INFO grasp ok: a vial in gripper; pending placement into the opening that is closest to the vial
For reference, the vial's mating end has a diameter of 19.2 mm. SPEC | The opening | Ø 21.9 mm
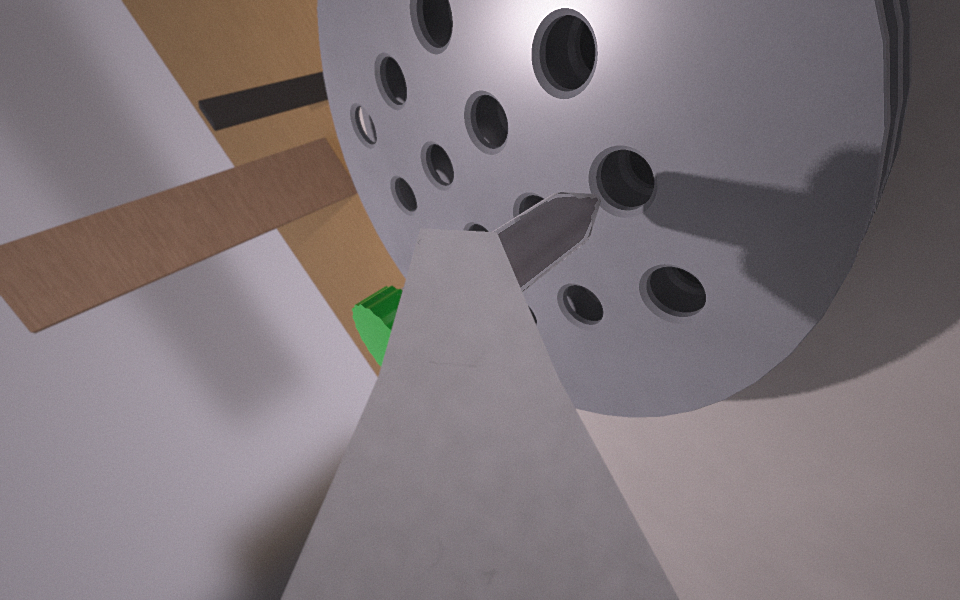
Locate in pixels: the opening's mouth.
[620, 183]

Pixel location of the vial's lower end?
[594, 200]

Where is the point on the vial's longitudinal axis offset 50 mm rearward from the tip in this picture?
[499, 267]

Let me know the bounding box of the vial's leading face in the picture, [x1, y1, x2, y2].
[588, 193, 600, 206]

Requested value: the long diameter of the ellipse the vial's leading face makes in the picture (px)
14 px

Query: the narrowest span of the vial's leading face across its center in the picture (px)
12 px

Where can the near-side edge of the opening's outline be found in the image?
[645, 165]

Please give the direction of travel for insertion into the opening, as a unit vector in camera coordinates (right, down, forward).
[0.69, -0.51, 0.52]

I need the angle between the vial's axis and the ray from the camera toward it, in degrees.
38°

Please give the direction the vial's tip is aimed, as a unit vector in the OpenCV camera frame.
[0.69, -0.51, 0.52]

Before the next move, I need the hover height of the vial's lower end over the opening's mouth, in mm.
10.8 mm

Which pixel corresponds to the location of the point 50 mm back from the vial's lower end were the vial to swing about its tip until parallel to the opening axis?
[499, 267]

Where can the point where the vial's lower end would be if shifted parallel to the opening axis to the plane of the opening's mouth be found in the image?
[610, 189]

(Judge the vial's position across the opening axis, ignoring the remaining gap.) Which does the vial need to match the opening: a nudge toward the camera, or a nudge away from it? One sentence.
It needs a nudge toward the camera.

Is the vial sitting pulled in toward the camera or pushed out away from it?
Pushed out away from the camera, 4.7 mm.

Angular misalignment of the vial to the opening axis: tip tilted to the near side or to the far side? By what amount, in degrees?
0°

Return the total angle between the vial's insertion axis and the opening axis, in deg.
0°
